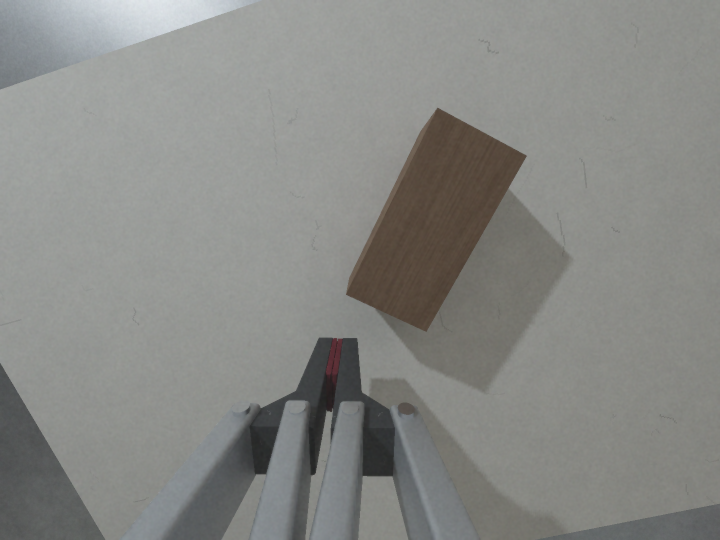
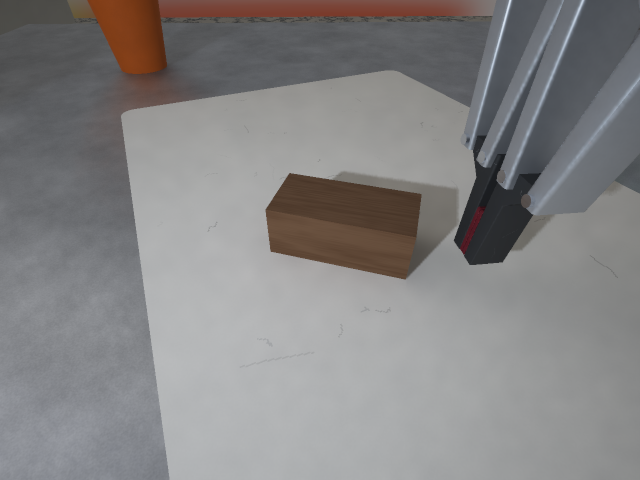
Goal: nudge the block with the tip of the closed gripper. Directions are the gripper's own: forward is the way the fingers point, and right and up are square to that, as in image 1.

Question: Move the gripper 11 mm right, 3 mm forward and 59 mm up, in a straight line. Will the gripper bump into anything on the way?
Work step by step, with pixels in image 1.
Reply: Path of the gripper's tip: (338, 354) to (364, 214)
Height above the table: 19 mm to 19 mm
After 19 mm, a finger hits the block at (364, 296).
Answer: Yes
